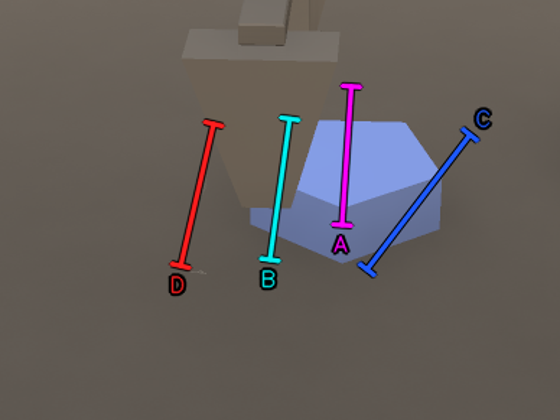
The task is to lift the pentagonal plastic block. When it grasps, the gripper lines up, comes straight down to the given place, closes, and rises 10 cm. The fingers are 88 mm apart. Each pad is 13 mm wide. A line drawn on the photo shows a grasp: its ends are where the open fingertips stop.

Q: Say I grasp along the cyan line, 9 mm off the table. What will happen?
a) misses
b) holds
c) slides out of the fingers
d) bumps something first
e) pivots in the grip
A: b
